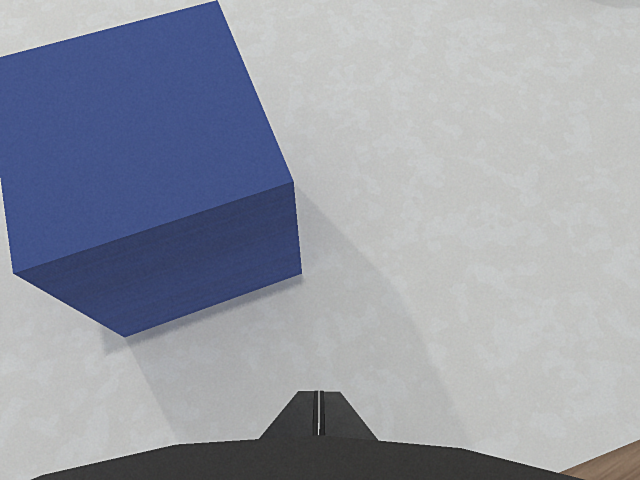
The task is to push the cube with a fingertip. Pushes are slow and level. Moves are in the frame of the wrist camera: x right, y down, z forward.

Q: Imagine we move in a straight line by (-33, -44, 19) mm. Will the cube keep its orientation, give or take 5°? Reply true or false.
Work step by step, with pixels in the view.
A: The push goes from (319, 402) to (177, 188).
In the view, it goes mostly up.
The center of mass is at (167, 183). Projected to the push's height, it's at (137, 131).
The push's line passes through the center of mass.
Pushing up, through the center of mass, slides it with almost no turn.
Answer: true
